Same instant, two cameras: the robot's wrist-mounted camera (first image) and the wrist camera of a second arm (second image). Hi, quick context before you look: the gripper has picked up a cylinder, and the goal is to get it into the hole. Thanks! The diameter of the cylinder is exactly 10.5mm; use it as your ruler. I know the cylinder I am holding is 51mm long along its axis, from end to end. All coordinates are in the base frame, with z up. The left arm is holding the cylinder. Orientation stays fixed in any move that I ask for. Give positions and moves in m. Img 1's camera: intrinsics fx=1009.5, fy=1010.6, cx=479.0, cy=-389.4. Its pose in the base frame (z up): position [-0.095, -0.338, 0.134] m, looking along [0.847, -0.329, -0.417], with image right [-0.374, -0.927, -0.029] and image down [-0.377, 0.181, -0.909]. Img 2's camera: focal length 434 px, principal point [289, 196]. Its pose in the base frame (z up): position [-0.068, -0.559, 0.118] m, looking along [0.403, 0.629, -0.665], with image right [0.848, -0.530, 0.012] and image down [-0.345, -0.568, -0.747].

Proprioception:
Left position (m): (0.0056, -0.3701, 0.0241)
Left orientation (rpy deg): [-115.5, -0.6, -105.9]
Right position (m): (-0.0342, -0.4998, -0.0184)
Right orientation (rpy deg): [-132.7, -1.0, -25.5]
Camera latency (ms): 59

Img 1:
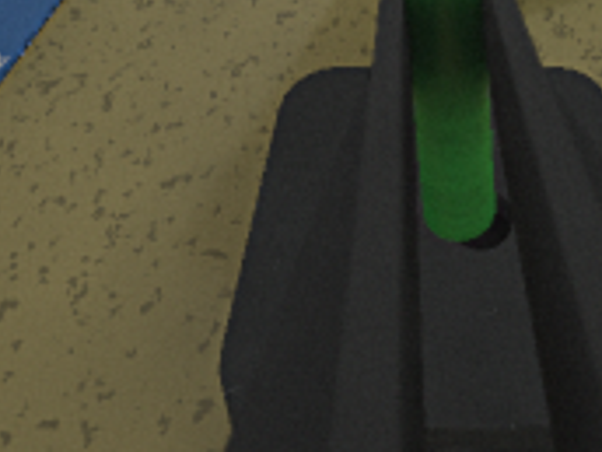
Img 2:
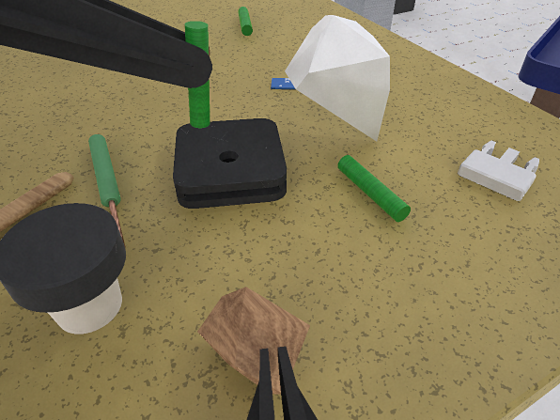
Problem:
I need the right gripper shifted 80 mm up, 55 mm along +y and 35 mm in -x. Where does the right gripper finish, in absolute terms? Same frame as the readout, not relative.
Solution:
(-0.0692, -0.4448, 0.0616)
